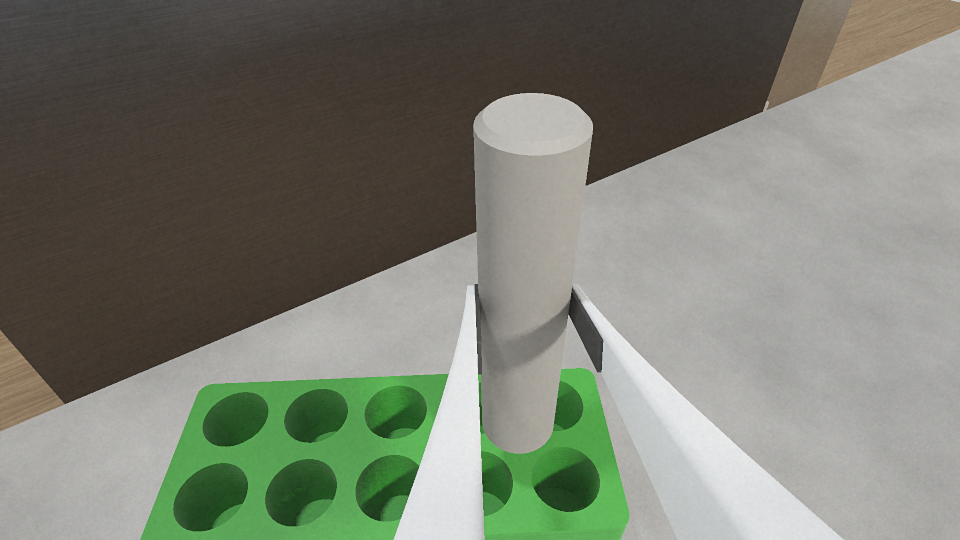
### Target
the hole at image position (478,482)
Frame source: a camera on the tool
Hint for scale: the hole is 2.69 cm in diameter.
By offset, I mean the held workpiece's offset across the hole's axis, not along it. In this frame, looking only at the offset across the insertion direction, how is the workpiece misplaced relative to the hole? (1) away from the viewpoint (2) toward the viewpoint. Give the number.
1
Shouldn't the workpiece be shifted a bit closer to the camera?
Yes
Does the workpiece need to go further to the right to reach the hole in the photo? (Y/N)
N
